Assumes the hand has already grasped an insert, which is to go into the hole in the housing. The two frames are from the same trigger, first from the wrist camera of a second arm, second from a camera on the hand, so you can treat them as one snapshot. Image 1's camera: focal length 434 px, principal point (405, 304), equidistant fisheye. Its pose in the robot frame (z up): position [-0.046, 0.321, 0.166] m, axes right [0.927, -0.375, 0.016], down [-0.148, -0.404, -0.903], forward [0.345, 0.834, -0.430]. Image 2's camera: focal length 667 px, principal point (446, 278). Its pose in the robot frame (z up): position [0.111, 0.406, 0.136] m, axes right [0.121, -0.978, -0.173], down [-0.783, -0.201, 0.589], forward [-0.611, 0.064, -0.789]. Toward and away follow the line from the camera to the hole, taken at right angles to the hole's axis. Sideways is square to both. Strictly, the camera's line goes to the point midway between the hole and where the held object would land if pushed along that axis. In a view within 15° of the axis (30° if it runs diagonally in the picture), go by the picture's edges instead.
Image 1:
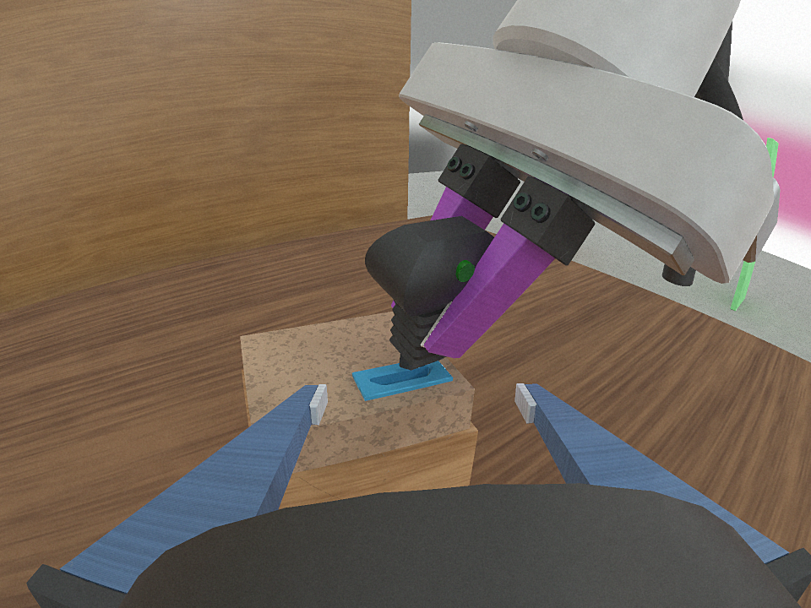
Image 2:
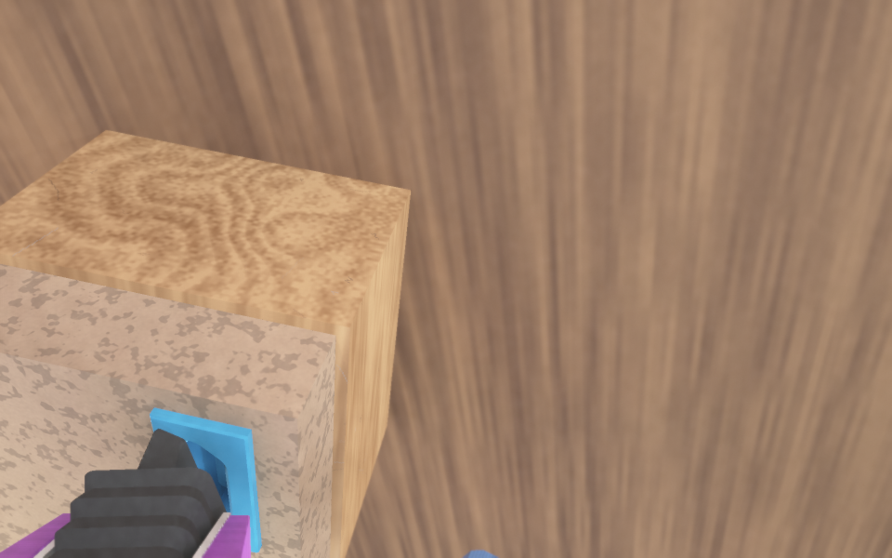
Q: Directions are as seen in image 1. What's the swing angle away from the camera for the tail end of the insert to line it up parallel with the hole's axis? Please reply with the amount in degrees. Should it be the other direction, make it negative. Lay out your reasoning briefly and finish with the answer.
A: If it were straight, the insert would be seen about 57° from end-on
It's seen about 49° from end-on
Its tail end leans 57 - 49 = 8° toward the camera, so its leading end points away from the camera
So: 8
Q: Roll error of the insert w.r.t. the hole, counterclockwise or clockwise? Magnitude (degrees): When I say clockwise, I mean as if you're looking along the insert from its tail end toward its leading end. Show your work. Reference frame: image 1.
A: Across its leading end, its midline runs from (402, 369) to (446, 354)
Matched to the hole, that would run from (400, 366) to (448, 356)
So it's rolled about 10° counterclockwise
So: Counterclockwise, 10°
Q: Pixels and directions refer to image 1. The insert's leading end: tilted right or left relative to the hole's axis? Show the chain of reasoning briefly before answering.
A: Leading end at (425, 361)
50 mm back along its center line: (443, 244)
If it were straight, that would be at (430, 235)
The difference has a component of 12.3 px right
At about 3.04 px/mm, that's 12.3 / 3.04 = 4.0 mm
Its tail end leans asin(4.0 / 50) = 5° that way, so its leading end points left
So: Left
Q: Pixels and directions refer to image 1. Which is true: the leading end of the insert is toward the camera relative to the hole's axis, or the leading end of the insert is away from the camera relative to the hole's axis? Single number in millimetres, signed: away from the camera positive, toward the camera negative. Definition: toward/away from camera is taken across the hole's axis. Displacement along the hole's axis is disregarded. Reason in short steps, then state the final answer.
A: Image 1: leading end at (425, 361), hole at (402, 374)
Image 2: leading end at (187, 470), hole at (207, 491)
Let g be the gap along the axis, d the offset away from image 1's camera, and s the offset to the right in image 1
s ≈ 8.6 mm
In image 1 it looks 5.2 mm out along the axis: 0.82 g + 0.57 d - 0.02 s = 5.2
In image 2 it looks -4.5 mm across the axis (right is positive): -1.0 d + 0.05 s = -4.5
Solving: g = 3.1 mm, d = 4.9 mm
So: 4.9
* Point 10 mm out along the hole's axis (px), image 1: (402, 352)
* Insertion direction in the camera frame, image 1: [-0.02, 0.90, 0.43]
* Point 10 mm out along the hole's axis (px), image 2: (180, 542)
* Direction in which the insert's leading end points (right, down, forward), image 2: [0.00, -0.61, 0.80]
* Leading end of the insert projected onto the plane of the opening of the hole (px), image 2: (196, 455)
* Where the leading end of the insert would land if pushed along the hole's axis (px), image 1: (425, 368)
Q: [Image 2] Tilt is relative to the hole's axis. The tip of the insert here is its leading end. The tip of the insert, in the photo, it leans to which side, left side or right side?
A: left
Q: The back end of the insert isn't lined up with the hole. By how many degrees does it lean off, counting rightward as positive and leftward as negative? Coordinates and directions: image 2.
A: +9°
